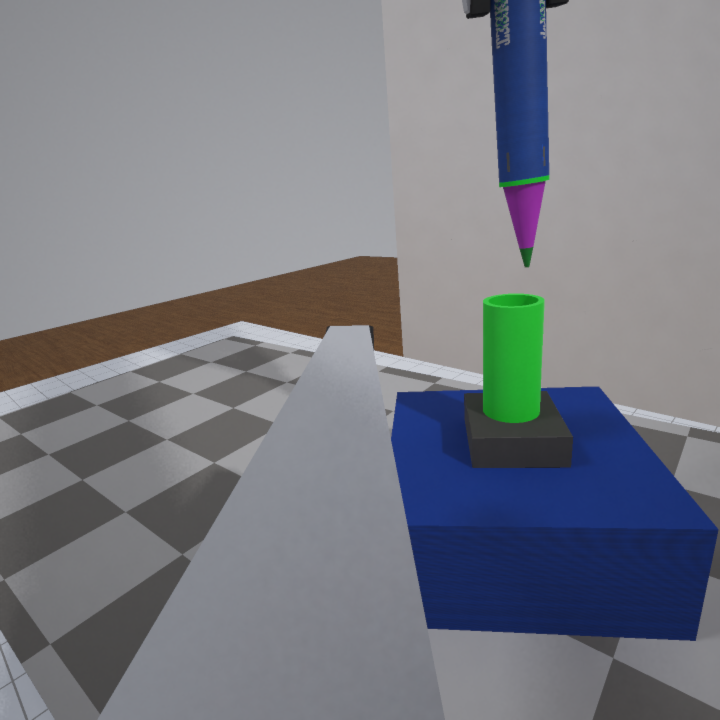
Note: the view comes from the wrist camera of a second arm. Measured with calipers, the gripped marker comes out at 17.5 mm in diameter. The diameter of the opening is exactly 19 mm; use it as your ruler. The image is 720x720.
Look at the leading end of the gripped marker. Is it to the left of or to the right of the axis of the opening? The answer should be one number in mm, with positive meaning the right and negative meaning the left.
4.9

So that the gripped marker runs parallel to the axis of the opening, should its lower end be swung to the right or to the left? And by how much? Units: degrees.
left, 4°
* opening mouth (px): (513, 300)
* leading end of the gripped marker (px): (527, 267)
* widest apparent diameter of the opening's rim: 50 px
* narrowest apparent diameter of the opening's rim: 12 px
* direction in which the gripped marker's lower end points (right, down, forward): [0.15, 0.93, 0.33]

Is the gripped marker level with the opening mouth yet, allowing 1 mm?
no
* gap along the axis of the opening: 12.8 mm
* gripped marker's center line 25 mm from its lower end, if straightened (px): (529, 199)
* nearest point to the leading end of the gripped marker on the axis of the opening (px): (513, 268)
